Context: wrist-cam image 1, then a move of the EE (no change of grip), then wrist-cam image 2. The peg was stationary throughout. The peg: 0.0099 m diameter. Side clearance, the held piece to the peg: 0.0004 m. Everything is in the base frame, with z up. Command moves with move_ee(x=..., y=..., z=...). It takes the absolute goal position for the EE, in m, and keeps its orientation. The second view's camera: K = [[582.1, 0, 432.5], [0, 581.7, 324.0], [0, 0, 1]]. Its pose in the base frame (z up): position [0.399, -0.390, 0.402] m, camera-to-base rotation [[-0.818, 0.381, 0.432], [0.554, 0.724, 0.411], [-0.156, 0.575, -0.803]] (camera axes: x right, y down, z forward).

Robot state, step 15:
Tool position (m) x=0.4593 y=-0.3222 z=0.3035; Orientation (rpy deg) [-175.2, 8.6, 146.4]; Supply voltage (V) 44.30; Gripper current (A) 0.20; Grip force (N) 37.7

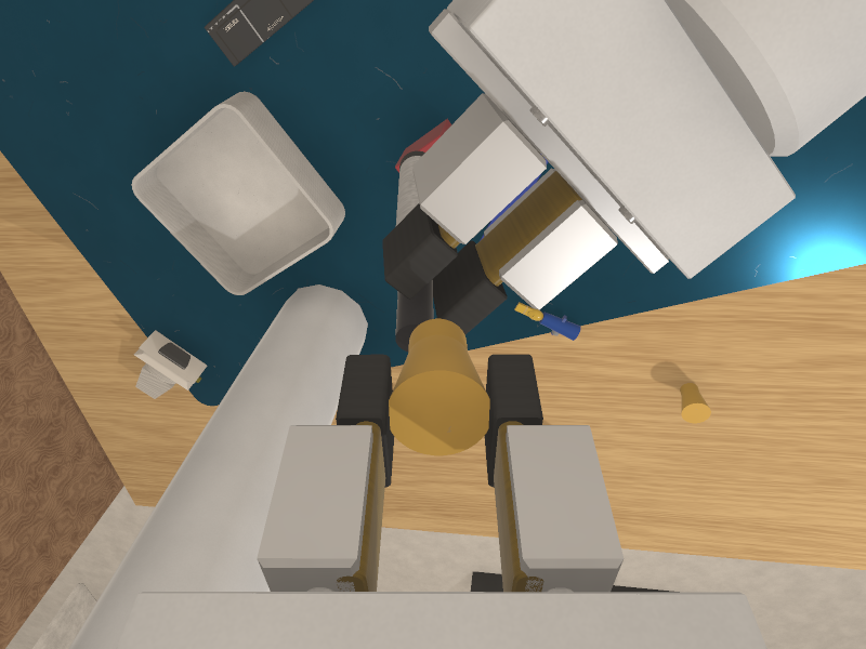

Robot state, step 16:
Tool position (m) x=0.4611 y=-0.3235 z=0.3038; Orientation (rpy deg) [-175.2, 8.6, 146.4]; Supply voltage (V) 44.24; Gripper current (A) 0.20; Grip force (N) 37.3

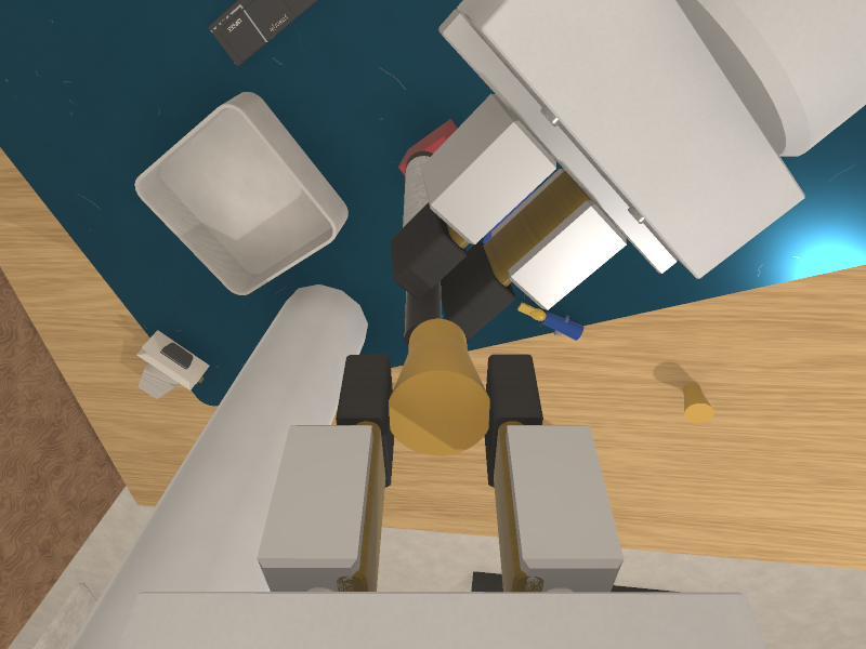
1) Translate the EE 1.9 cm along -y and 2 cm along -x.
move_ee(x=0.4411, y=-0.3425, z=0.3038)
